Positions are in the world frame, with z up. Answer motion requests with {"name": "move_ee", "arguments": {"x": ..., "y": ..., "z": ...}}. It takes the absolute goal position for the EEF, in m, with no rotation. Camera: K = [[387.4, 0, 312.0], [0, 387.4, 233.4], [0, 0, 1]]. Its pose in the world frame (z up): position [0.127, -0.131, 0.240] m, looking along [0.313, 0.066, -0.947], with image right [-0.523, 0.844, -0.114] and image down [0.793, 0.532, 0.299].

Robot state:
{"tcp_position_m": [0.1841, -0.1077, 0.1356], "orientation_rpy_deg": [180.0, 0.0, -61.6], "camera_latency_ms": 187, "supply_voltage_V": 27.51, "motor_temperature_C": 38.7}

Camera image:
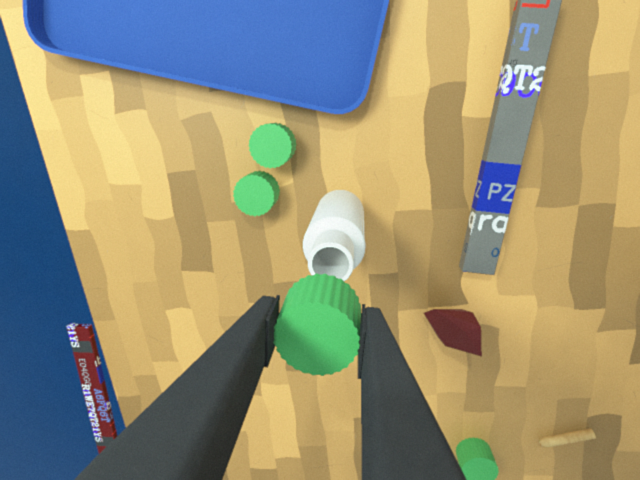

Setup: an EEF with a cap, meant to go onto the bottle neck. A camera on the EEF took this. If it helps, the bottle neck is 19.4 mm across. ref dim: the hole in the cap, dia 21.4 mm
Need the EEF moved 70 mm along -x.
{"name": "move_ee", "arguments": {"x": 0.1141, "y": -0.1077, "z": 0.1356}}
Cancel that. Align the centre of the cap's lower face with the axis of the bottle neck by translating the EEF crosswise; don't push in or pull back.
{"name": "move_ee", "arguments": {"x": 0.1841, "y": -0.1078, "z": 0.1356}}
